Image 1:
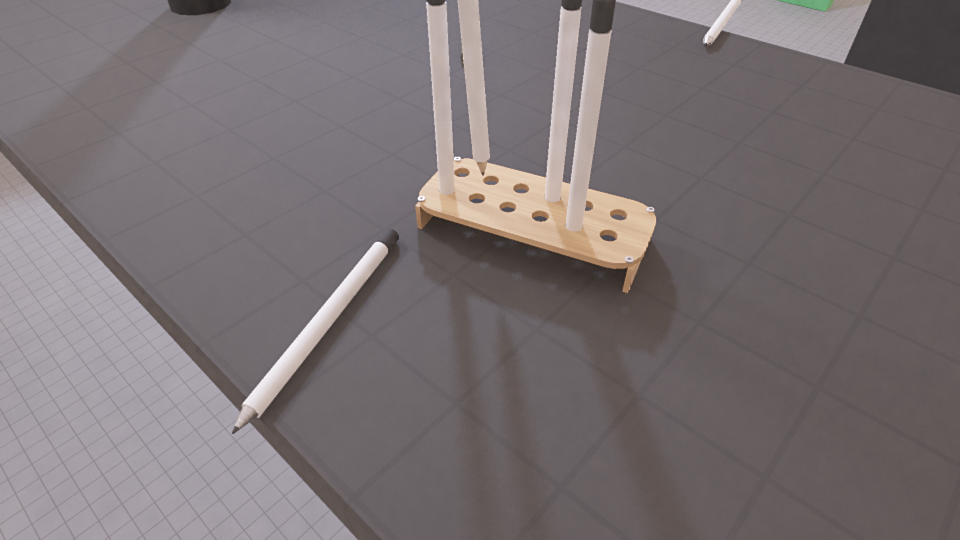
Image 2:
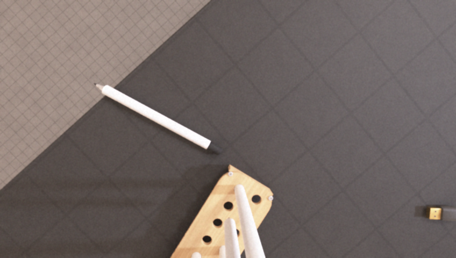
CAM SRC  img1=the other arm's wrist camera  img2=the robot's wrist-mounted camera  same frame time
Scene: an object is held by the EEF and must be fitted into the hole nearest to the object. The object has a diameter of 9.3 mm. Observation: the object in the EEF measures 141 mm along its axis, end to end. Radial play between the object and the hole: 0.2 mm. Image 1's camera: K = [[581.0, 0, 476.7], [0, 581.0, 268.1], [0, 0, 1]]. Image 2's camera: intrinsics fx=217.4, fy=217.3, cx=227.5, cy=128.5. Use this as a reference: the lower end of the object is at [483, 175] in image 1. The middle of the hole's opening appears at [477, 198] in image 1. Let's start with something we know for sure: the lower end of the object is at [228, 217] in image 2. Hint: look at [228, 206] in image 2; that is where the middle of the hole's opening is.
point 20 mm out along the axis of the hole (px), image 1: [476, 169]
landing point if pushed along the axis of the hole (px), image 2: [228, 210]
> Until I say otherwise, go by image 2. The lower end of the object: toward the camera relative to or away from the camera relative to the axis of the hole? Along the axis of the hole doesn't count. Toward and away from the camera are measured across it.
away
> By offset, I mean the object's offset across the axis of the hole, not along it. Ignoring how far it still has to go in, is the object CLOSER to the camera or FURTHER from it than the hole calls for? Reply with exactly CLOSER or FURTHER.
FURTHER
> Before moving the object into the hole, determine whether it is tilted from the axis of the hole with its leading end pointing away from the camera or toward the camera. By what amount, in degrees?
away, 3.9°
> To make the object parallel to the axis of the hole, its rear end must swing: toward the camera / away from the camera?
away
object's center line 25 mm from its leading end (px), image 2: [230, 231]
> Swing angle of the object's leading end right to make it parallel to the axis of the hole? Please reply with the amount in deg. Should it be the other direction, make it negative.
+0.5
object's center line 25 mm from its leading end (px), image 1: [479, 136]
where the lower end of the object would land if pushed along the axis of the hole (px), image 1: [483, 197]
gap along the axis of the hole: 15.5 mm
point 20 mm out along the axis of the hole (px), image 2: [229, 216]
